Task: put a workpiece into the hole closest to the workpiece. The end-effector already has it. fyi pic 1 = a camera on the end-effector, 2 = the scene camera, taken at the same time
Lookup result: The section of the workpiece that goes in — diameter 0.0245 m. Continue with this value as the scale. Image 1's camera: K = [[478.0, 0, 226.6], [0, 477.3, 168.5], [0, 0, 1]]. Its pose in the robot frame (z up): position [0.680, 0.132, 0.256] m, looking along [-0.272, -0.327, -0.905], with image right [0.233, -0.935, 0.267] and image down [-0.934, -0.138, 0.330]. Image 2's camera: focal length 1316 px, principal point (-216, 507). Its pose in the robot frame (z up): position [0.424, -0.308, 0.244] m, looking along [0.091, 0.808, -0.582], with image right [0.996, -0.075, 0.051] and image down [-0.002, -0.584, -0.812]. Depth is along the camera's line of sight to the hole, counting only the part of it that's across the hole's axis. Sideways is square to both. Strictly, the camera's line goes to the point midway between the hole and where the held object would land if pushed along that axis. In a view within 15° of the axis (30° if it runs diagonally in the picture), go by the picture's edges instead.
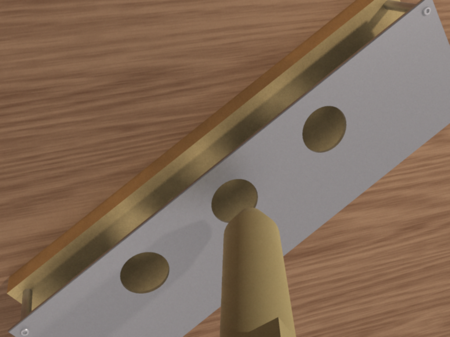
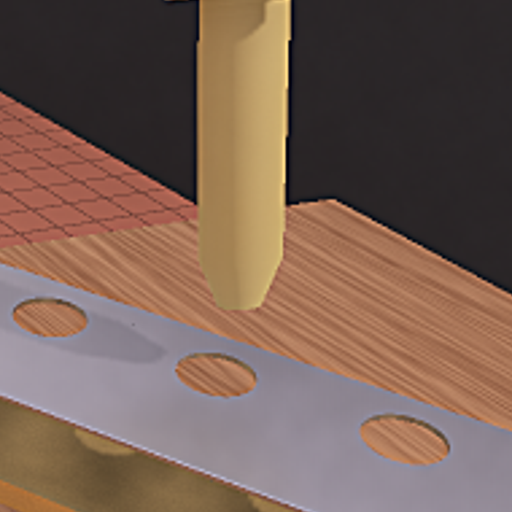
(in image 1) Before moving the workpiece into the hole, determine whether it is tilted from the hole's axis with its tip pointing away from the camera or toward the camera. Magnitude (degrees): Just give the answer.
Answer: away, 11°
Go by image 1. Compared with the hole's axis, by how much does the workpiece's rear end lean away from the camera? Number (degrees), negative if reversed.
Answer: -11
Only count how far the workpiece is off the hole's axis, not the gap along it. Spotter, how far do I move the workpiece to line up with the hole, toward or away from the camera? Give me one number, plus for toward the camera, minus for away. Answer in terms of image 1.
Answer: -3.0 mm
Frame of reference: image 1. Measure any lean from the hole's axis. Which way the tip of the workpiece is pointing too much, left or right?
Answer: It points too much to the right.
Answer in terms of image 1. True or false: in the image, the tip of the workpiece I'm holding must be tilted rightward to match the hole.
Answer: False
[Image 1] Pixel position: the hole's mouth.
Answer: (234, 201)
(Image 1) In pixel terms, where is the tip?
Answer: (250, 219)
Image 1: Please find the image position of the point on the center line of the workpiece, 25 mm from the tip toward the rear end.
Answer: (252, 250)
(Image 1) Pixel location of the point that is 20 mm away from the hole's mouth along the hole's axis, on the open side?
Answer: (248, 220)
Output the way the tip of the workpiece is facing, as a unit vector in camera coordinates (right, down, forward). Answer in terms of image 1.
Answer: [0.01, -0.41, 0.91]
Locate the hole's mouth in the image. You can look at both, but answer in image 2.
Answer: (215, 374)
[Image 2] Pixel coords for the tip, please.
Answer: (239, 304)
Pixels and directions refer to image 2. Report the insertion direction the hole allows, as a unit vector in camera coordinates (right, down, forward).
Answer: [0.00, 0.77, 0.64]
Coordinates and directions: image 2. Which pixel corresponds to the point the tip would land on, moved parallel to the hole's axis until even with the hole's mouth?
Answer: (222, 370)
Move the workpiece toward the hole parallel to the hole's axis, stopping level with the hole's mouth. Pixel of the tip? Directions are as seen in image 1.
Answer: (233, 196)
